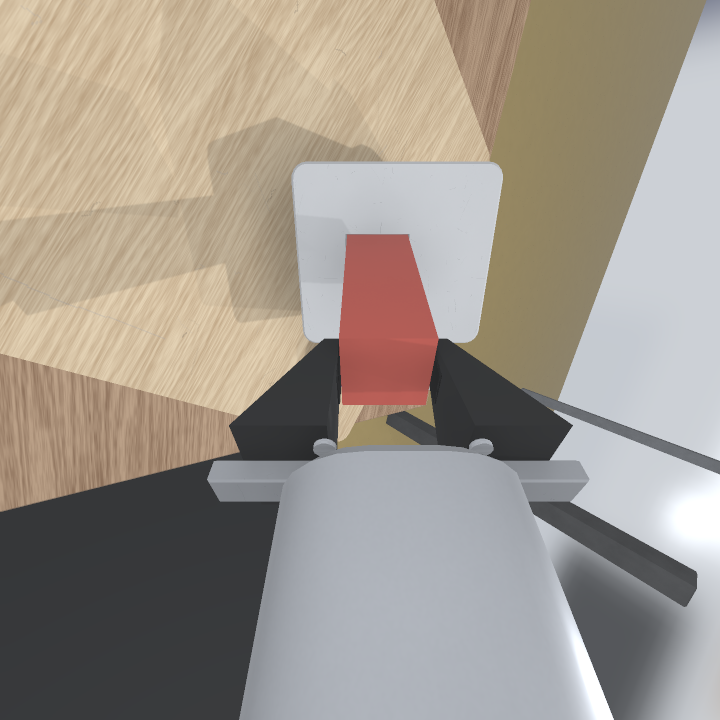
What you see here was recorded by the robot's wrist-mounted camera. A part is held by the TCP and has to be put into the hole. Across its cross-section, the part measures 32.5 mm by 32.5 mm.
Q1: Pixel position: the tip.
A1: (376, 263)

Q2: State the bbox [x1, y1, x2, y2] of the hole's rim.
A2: [345, 234, 409, 297]

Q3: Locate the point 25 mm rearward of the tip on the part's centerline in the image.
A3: (378, 284)

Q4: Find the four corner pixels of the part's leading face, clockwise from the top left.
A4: (347, 234), (407, 234), (402, 288), (348, 288)

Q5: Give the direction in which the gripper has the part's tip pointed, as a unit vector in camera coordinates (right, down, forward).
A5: [0.00, -0.66, 0.75]

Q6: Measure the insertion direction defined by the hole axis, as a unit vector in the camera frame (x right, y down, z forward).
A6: [0.00, -0.42, 0.91]

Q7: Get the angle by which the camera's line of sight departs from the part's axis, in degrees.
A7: 25

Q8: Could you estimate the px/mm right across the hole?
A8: 1.7

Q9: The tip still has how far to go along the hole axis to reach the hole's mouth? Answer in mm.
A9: Can't tell exactly when looking along the axis: roughly 3 to 24 mm. A look from the side would settle it.

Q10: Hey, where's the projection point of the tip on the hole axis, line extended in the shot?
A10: (377, 269)

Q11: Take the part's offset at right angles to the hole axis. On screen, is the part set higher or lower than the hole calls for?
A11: higher

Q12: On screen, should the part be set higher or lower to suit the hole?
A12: lower

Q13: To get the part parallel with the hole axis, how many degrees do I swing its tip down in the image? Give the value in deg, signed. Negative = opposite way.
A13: +16

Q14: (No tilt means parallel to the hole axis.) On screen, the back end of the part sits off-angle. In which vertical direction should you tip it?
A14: Up

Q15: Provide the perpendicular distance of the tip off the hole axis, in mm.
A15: 4
